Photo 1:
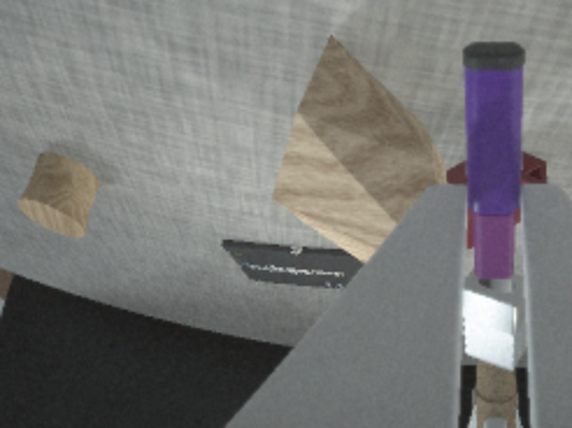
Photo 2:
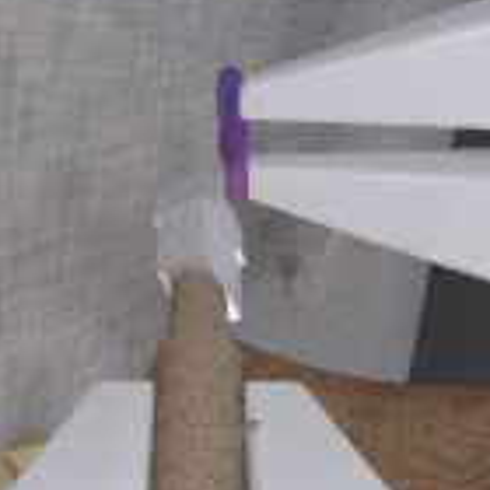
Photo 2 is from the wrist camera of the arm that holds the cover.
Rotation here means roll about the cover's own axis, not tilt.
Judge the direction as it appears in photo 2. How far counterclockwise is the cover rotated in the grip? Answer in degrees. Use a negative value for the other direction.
27
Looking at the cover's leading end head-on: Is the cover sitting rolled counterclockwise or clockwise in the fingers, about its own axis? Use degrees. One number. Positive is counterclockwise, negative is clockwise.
-27
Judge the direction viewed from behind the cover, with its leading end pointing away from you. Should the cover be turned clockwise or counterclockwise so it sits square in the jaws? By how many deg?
27 degrees clockwise
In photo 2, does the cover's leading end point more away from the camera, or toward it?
away
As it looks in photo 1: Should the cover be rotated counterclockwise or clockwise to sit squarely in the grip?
counterclockwise
